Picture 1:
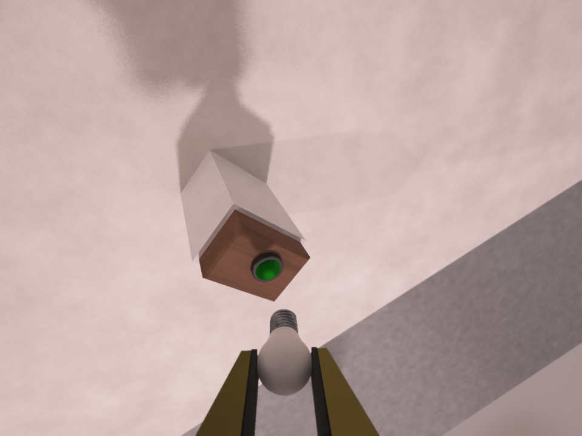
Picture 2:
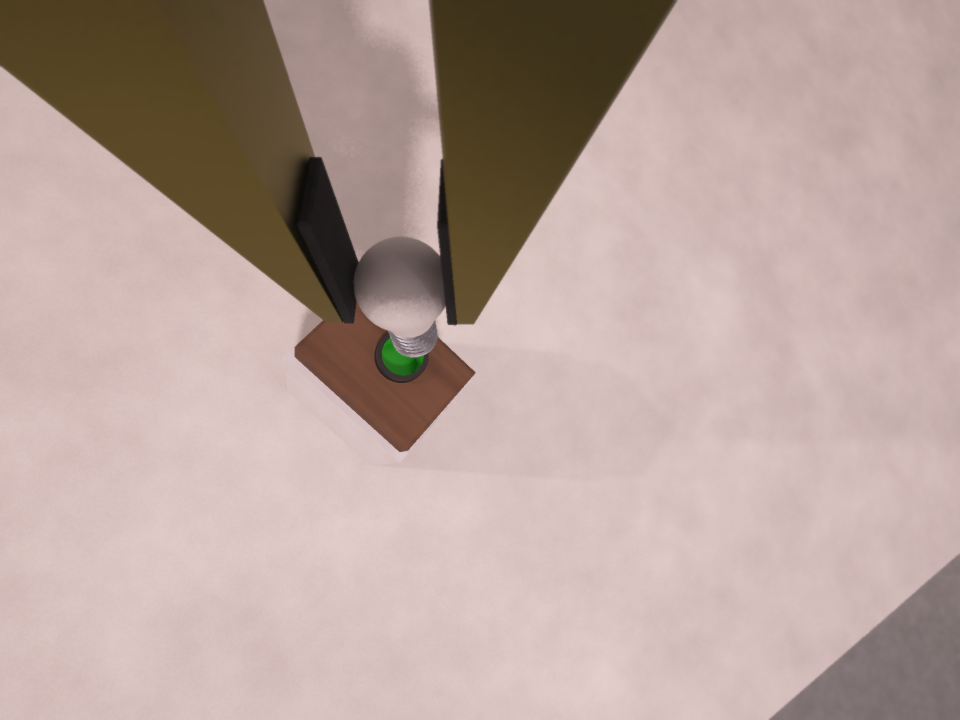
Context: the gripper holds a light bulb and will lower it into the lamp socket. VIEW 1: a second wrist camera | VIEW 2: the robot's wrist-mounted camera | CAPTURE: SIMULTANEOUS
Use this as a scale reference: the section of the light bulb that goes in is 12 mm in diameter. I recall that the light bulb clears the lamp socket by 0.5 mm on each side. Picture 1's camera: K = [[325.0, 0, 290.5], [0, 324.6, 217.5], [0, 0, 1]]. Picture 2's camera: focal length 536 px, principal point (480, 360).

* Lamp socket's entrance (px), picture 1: (268, 269)
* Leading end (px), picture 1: (283, 319)
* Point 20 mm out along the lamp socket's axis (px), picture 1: (281, 297)
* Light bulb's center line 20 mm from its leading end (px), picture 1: (284, 353)
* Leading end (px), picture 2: (414, 337)
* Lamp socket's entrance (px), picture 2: (402, 354)
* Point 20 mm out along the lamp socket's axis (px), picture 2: (416, 339)
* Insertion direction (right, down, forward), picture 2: [-0.31, 0.19, 0.93]
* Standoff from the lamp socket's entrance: 31 mm
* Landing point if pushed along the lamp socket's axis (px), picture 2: (394, 360)
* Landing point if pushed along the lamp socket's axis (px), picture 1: (263, 274)
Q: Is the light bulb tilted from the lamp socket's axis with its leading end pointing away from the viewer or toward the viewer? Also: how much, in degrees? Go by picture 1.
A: 17 degrees away
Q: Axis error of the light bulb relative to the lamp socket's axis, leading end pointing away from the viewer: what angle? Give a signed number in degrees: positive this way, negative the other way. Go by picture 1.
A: 17
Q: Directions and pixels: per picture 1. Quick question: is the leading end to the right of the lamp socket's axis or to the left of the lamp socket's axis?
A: Left
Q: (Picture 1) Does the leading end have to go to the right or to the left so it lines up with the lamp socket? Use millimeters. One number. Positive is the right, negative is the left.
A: 3
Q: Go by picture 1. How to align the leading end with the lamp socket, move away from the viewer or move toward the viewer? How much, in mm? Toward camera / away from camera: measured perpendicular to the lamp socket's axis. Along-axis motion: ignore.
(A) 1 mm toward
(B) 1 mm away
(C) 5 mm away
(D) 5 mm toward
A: A
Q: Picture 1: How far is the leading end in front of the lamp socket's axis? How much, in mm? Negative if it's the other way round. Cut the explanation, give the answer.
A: -1
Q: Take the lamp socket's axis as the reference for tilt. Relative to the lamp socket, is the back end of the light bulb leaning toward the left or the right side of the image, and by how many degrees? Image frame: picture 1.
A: Toward the left side, 14 degrees
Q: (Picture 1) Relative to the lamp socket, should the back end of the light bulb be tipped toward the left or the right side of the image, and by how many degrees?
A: Toward the right side, 14 degrees
